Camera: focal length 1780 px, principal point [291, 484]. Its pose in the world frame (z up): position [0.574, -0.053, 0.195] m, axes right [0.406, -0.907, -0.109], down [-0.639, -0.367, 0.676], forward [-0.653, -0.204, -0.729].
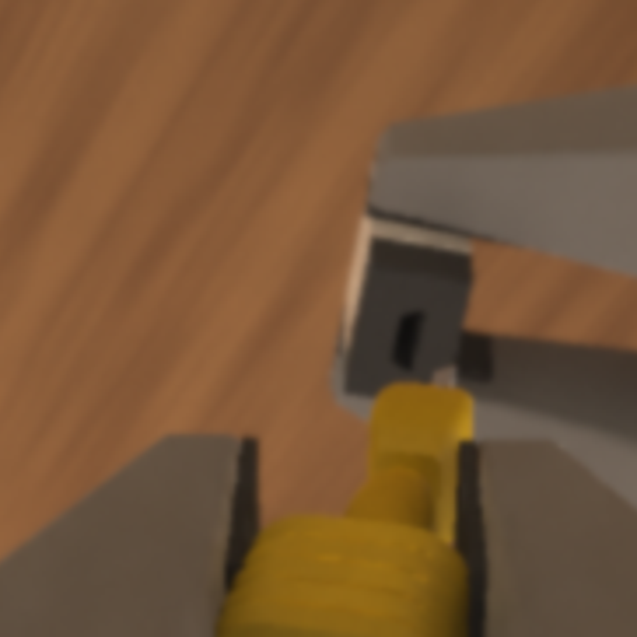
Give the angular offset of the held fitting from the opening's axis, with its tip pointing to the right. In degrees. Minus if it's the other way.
11
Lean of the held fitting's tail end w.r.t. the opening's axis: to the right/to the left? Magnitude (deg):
11° left
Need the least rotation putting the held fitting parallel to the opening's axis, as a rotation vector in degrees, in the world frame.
[11, 2, -2]
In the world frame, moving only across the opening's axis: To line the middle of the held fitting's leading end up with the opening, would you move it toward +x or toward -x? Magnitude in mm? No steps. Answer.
9 mm -x
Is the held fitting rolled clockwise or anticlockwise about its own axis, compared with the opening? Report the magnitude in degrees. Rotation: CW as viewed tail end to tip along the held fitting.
10° anticlockwise
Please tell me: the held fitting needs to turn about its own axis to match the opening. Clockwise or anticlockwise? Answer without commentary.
Clockwise
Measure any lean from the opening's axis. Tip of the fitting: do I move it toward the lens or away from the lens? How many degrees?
Toward the lens, 3°
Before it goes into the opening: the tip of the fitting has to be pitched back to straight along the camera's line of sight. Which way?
Toward the lens
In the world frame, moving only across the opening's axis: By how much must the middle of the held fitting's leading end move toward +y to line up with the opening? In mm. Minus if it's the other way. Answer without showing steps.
-2
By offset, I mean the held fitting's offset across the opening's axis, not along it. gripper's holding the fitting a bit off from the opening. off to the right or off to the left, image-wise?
to the right
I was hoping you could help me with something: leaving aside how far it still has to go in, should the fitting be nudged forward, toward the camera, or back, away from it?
back
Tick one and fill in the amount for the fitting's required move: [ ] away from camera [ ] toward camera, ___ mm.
Away from camera, 9 mm
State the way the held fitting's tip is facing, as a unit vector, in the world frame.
[-0.17, -0.22, -0.96]
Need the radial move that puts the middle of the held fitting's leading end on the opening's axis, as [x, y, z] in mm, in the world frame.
[-9.2, -1.9, 2.1]
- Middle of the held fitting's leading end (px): [444, 397]
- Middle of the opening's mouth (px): [407, 340]
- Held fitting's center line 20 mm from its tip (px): [399, 515]
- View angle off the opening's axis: 26°
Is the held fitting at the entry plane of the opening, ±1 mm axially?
No
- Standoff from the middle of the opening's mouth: 30 mm
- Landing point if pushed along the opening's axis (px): [434, 251]
